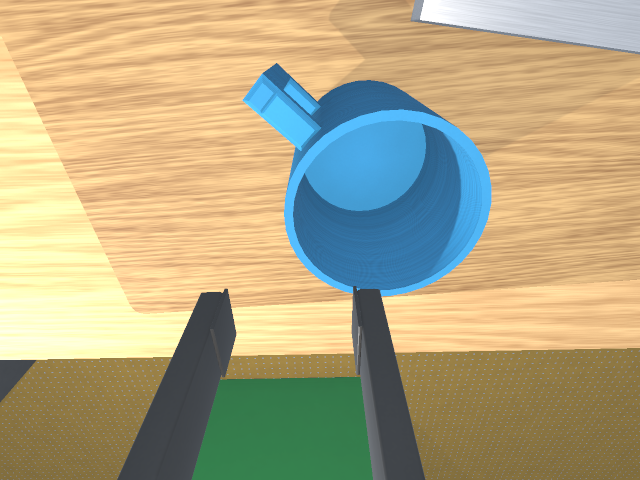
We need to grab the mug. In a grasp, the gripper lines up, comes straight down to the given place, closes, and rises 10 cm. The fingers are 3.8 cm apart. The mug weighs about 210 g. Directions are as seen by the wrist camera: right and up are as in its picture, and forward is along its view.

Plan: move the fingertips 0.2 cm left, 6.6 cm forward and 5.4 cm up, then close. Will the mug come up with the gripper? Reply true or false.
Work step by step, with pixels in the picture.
Open fingertips: (260, 178) and (335, 176)
Their height above the table: 3.7 cm
Way in: clear.
The fingers overlap it by 4.7 cm from their tips.
Width at the pads: 0.4 cm
Once gripped, the pads press on it head-on.
Weight: about 210 g
Center of mass: (362, 166), 3.4 cm horizontally from the middle of where it's gripped
The pads can hold that.
Answer: true

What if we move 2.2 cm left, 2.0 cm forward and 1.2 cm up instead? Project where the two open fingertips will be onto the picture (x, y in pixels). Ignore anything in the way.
(187, 268) and (289, 266)

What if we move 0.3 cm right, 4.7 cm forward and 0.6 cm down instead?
(265, 303) and (349, 302)

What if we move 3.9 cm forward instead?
(255, 293) and (343, 291)

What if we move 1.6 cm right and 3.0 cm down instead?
(283, 406) and (403, 404)

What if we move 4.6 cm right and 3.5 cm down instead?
(378, 421) and (498, 419)

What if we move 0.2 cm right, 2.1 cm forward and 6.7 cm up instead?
(252, 122) and (353, 120)

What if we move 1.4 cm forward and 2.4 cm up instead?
(242, 237) and (348, 235)

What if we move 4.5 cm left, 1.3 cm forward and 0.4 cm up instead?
(113, 294) and (220, 292)
